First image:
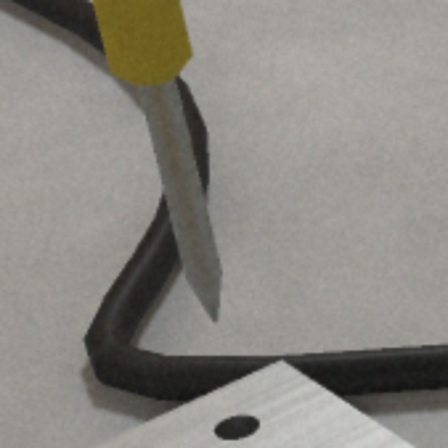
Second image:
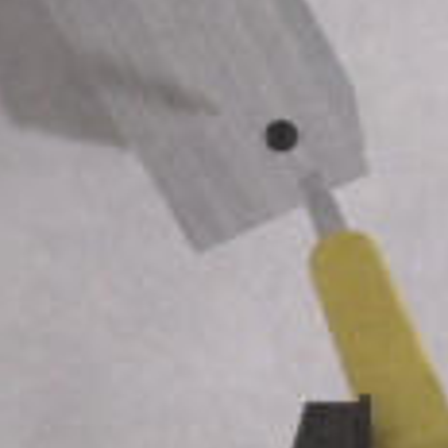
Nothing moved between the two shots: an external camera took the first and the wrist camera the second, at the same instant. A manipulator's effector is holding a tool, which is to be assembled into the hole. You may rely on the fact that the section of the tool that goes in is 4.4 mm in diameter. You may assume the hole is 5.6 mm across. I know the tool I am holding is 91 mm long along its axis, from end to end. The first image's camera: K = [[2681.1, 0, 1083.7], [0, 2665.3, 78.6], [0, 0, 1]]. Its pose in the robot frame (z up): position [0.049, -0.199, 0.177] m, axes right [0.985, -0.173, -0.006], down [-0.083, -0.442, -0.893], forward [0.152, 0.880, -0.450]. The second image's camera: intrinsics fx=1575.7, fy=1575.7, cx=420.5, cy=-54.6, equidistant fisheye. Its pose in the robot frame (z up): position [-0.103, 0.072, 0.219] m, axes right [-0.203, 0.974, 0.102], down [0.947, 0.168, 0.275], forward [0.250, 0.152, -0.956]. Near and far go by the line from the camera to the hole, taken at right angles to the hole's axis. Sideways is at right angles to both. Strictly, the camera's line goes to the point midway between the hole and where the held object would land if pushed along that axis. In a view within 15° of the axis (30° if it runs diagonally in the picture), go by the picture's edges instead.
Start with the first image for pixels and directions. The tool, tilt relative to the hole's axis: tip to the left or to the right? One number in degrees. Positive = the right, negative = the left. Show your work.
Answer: Tip at (215, 321)
30 mm back along its center line: (160, 99)
If it were straight, that would be at (177, 106)
The difference has a component of 14.9 px to the left
At about 8.89 px/mm, that's 14.9 / 8.89 = 1.7 mm
Its rear end leans asin(1.7 / 30) = 3° that way, so its tip points to the right
So: 3

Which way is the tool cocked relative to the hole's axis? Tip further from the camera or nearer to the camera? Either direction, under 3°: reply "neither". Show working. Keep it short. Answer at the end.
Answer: Tip at (215, 321)
30 mm back along its center line: (160, 99)
If it were straight, that would be at (177, 106)
The difference has a component of 11.3 px further from the camera
At about 3.62 px/mm, that's 11.3 / 3.62 = 3.1 mm
Its rear end leans asin(3.1 / 30) = 6° that way, so its tip points nearer to the camera
So: Nearer

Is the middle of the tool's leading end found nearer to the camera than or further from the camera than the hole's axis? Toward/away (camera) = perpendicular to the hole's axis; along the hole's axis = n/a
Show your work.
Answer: The first image: tip at (215, 321), hole at (237, 427)
The second image: tip at (307, 168), hole at (281, 136)
Let g be the gap along the axis, d the offset away from the first image's camera, and s the offset to the right in the first image
s ≈ -0.3 mm
In the first image it looks 13.4 mm out along the axis: 0.85 g + 0.53 d = 13.4
In the second image it looks 3.6 mm across the axis (right is positive): 1.0 d - 0.03 s = 3.6
Solving: g = 13.5 mm, d = 3.6 mm
So: Further
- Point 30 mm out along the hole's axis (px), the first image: (200, 219)
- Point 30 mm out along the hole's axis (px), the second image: (285, 218)
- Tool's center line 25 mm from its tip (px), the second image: (332, 233)
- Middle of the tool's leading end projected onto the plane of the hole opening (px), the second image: (304, 134)
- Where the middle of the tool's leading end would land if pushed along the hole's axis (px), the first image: (231, 412)

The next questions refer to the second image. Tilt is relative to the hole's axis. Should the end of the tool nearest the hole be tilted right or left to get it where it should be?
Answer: right

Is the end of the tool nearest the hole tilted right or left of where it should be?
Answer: left
